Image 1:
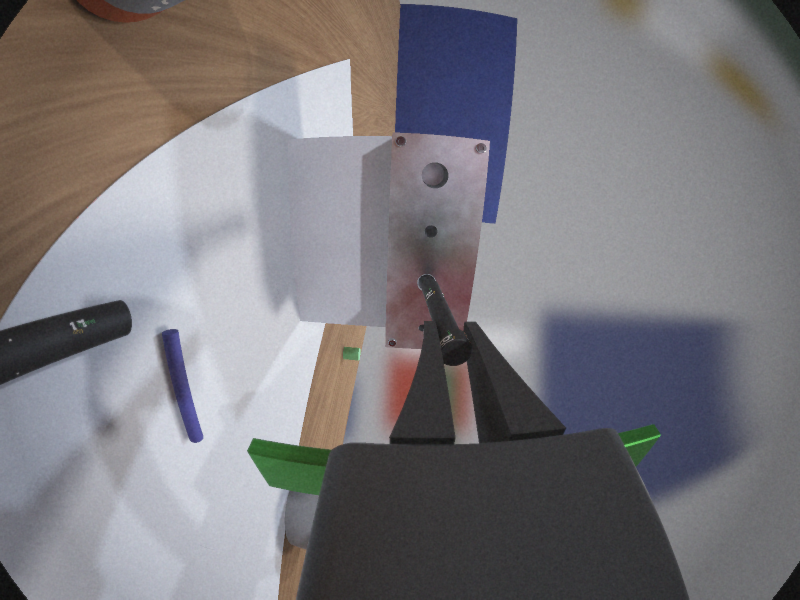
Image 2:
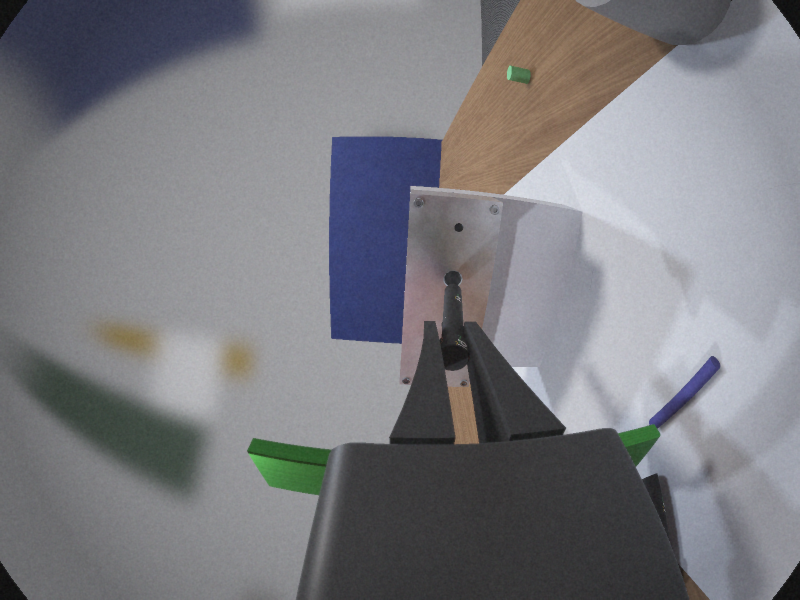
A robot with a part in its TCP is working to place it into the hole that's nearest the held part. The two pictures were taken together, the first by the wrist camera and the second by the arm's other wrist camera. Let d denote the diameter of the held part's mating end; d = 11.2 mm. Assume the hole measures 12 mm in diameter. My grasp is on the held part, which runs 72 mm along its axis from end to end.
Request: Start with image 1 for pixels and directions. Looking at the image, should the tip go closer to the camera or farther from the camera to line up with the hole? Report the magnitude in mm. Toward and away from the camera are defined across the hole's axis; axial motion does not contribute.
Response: Farther, 3.1 mm
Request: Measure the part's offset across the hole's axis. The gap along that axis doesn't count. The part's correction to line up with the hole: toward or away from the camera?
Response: Away
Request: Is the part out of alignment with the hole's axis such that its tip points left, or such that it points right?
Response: Left
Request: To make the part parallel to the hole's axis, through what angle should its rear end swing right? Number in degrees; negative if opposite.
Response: -7
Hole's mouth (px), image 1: (426, 283)
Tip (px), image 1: (429, 286)
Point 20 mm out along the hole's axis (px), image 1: (427, 295)
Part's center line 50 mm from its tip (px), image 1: (446, 327)
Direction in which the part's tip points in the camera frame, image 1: [-0.08, -0.45, 0.89]
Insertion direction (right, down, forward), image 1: [0.04, -0.45, 0.89]
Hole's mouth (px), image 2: (452, 279)
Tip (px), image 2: (452, 291)
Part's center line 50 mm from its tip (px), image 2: (452, 332)
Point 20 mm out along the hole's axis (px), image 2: (456, 291)
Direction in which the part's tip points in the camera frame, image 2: [0.16, -0.44, 0.89]
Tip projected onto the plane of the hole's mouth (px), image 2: (450, 283)
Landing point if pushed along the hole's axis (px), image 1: (428, 278)
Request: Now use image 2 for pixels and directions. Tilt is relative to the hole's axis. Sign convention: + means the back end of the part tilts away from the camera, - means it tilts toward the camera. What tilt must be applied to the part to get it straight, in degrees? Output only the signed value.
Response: +3
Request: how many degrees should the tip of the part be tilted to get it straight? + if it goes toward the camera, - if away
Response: +3°
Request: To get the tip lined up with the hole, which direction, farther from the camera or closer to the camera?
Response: Closer
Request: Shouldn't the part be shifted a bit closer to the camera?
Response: Yes
